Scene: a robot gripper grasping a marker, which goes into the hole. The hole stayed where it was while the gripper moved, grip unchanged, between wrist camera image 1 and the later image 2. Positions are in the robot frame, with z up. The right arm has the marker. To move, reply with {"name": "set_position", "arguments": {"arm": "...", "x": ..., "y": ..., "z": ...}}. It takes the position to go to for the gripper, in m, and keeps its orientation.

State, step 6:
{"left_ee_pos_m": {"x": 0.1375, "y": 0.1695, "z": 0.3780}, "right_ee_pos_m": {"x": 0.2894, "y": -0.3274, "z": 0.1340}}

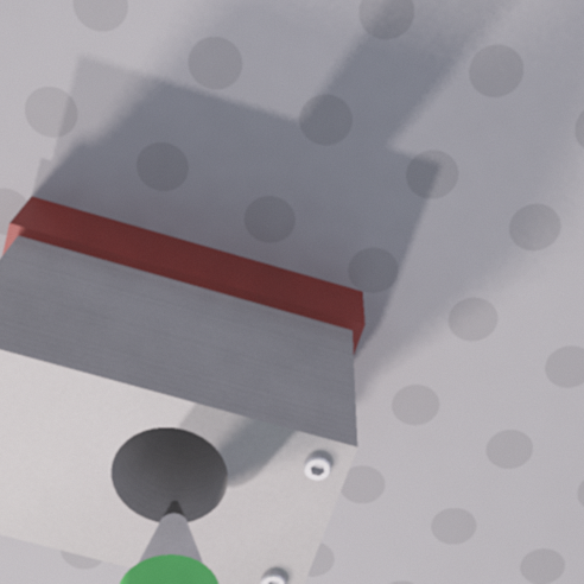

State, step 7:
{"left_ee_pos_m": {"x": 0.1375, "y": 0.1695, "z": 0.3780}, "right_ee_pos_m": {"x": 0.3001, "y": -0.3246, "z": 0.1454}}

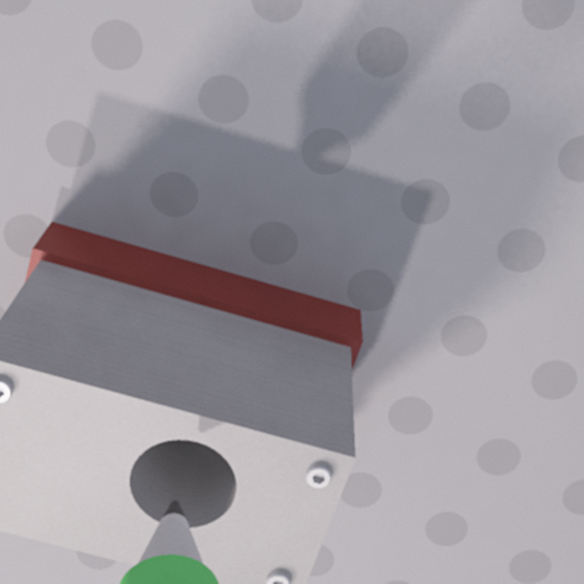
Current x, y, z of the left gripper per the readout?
{"x": 0.1375, "y": 0.1695, "z": 0.3780}
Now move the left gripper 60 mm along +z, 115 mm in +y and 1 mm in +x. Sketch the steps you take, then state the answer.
Now at {"x": 0.1375, "y": 0.1695, "z": 0.3780}
Move by {"x": 0.0010, "y": 0.1150, "z": 0.0600}
x: 0.1375 + 0.0010 = 0.1385
y: 0.1695 + 0.1150 = 0.2845
z: 0.3780 + 0.0600 = 0.4380
Final answer: {"name": "set_position", "arguments": {"arm": "left", "x": 0.1385, "y": 0.2845, "z": 0.4380}}
